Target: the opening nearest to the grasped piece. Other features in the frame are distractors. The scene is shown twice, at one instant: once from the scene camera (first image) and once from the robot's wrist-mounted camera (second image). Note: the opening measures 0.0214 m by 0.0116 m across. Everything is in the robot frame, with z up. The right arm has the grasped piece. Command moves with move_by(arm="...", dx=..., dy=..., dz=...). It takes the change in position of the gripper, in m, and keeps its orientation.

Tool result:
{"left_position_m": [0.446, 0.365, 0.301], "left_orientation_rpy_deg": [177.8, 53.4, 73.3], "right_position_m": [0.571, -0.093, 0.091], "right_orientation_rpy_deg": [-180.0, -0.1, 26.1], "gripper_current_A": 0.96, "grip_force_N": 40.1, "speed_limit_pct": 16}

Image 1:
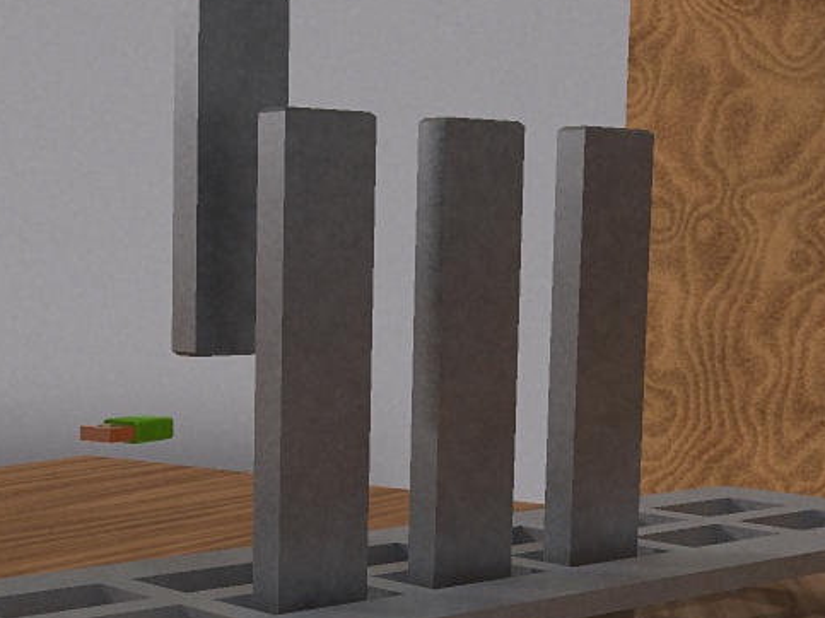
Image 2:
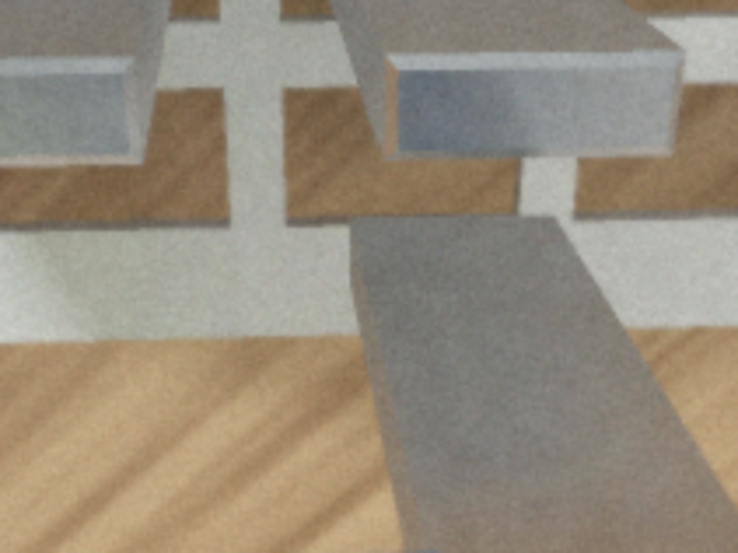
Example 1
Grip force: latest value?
40.1 N
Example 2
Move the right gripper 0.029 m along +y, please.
move_by(arm="right", dx=0.000, dy=0.029, dz=0.000)
